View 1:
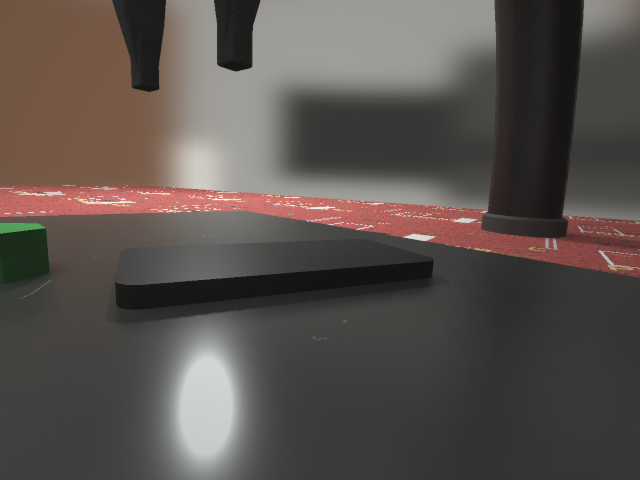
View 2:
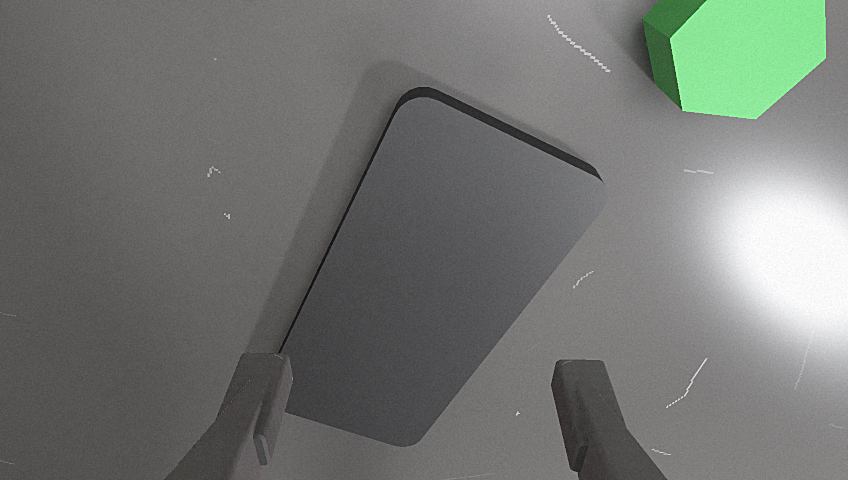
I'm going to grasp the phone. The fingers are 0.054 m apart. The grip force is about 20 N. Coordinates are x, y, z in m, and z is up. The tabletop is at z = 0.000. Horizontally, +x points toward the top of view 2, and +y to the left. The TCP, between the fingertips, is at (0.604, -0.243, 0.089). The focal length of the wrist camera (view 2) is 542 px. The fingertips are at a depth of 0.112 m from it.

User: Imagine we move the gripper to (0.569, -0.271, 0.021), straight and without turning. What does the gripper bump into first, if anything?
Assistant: Nothing
